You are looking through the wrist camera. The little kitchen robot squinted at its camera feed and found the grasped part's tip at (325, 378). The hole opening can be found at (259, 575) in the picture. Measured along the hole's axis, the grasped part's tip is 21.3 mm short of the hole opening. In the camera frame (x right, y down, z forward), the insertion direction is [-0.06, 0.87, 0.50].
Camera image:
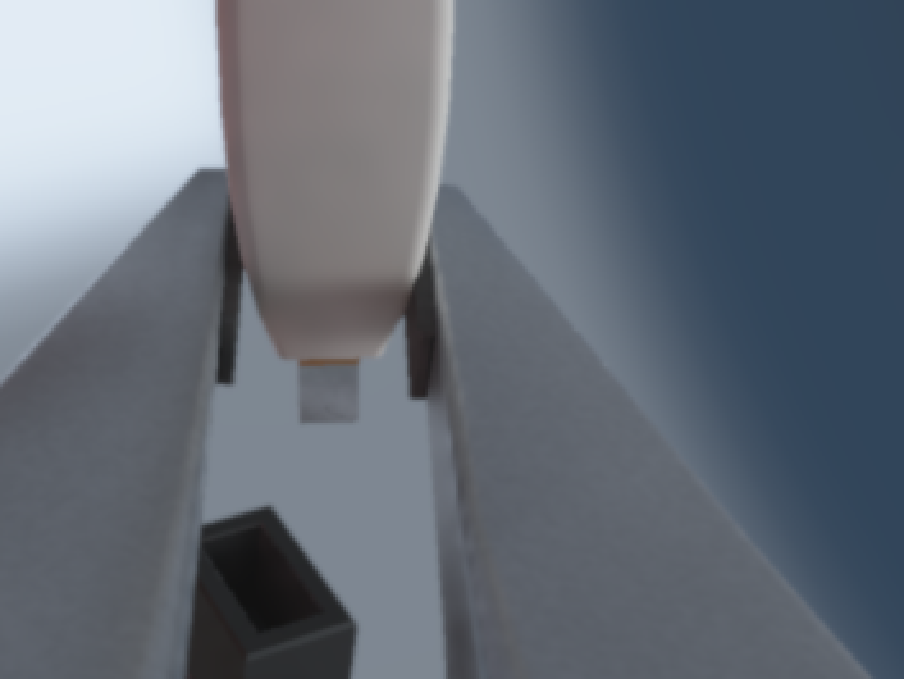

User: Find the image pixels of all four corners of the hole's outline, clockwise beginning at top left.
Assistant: (198, 541), (260, 523), (322, 611), (258, 632)

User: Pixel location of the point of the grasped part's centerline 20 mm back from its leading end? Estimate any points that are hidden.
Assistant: (325, 199)

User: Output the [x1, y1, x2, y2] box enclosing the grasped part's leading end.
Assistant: [296, 335, 356, 423]

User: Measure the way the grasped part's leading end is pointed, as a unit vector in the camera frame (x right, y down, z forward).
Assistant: [0.03, 0.78, 0.62]

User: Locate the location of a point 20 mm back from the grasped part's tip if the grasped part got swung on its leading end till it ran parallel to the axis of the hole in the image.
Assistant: (346, 178)

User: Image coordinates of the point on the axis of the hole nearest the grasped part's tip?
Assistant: (274, 390)

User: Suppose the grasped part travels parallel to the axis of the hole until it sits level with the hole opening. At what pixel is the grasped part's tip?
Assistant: (306, 561)

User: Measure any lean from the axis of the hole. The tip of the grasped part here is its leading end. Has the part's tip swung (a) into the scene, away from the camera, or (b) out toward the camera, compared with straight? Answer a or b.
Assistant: a

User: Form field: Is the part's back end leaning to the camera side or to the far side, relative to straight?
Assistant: The back end leans 9.3° to the camera side.

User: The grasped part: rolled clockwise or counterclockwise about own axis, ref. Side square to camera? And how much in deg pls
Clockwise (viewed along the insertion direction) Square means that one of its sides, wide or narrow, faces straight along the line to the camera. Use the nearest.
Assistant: 2.4° counterclockwise

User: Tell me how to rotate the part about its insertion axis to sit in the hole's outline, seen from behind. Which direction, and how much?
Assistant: Counterclockwise, 25.7 degrees

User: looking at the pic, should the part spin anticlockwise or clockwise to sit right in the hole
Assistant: anticlockwise

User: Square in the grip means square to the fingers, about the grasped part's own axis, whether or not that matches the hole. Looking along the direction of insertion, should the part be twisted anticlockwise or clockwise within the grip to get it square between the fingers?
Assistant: clockwise

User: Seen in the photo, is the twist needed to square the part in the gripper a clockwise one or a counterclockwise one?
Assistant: It's a clockwise twist.

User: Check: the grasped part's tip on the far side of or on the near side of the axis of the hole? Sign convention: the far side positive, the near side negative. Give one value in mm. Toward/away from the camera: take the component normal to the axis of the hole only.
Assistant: 2.5

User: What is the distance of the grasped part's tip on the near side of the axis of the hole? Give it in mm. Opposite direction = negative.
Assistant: -2.5
